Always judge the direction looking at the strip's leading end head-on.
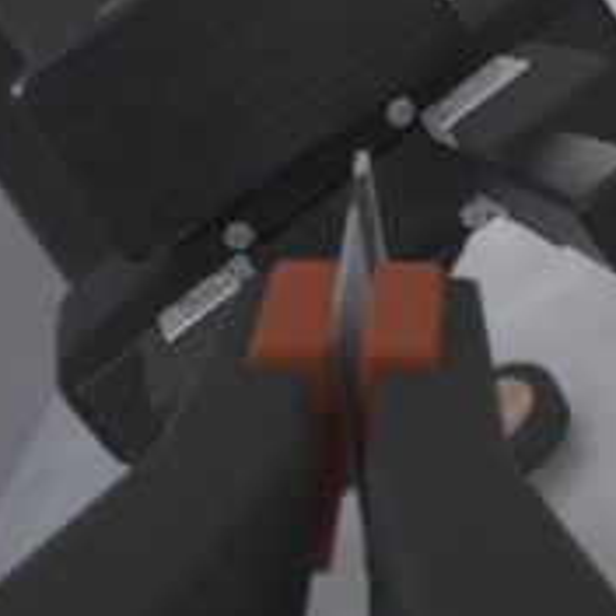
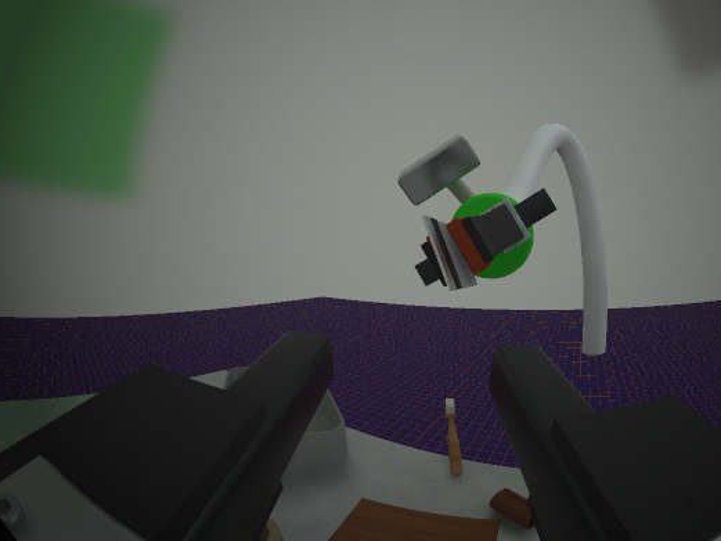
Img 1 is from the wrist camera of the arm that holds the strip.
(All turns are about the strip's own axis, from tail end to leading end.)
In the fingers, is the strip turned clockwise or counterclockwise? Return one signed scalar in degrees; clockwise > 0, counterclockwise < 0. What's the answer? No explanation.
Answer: 7
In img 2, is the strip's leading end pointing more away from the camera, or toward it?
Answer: toward
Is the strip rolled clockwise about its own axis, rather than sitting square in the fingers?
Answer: yes
